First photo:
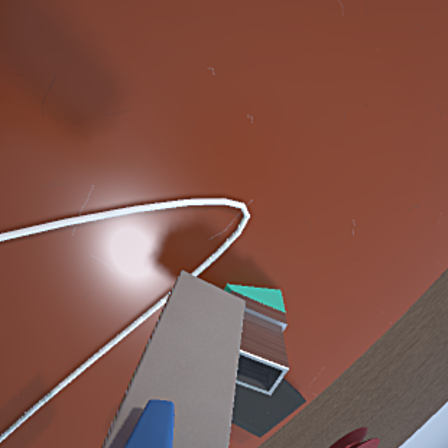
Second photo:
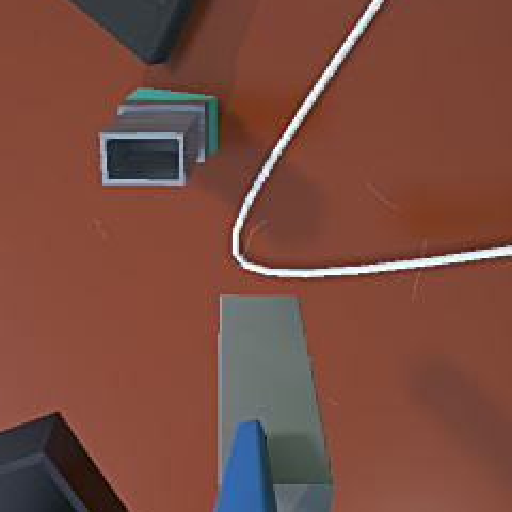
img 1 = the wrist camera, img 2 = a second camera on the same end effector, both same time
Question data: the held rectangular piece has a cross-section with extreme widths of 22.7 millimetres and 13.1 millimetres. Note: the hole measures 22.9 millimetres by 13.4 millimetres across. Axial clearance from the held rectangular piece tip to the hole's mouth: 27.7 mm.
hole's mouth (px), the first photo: (252,373)
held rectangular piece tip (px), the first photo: (205,301)
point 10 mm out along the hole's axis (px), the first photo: (253,387)
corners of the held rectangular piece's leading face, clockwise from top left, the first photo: (181,269), (245,301), (227,332), (165,302)
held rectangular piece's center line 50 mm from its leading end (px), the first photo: (177,400)
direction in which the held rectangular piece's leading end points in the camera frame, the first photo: [0.05, -0.31, 0.95]
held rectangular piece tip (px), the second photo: (258,315)
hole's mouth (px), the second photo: (142,159)
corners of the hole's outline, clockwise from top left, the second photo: (105,139), (178,138), (179,180), (107,179)
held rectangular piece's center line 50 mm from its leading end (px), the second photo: (267,421)
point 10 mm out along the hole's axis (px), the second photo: (135,168)
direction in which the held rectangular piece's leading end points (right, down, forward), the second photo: [-0.04, -0.60, 0.80]
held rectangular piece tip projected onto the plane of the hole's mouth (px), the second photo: (261,274)
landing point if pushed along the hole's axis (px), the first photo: (209,265)
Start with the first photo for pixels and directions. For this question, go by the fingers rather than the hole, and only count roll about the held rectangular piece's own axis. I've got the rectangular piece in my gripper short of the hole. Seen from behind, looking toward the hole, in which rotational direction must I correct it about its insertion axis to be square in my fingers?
Counter-clockwise
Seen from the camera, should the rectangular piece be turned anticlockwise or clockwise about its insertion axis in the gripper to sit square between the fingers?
Anticlockwise
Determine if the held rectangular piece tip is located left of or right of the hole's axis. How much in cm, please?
left, 1.74 cm
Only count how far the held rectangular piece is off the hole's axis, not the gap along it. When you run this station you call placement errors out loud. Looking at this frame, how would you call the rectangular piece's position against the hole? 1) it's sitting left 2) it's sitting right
1
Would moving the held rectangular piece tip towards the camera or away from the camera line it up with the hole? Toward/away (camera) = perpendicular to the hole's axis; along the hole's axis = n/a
away
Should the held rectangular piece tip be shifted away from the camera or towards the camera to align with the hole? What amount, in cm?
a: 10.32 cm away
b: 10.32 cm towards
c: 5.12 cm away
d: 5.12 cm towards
c
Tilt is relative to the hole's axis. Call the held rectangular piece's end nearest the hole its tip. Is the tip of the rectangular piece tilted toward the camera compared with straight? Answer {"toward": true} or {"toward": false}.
{"toward": false}
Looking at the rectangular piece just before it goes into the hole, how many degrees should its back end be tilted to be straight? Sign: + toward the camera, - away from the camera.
-2°
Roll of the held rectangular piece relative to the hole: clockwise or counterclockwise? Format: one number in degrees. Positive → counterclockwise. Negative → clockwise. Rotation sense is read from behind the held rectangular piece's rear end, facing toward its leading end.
-1
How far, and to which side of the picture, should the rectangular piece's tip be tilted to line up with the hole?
4° to the left
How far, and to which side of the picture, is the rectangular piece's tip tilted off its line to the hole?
4° to the right
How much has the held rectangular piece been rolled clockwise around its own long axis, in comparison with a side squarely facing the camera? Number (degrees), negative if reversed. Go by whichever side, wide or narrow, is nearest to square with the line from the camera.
+11
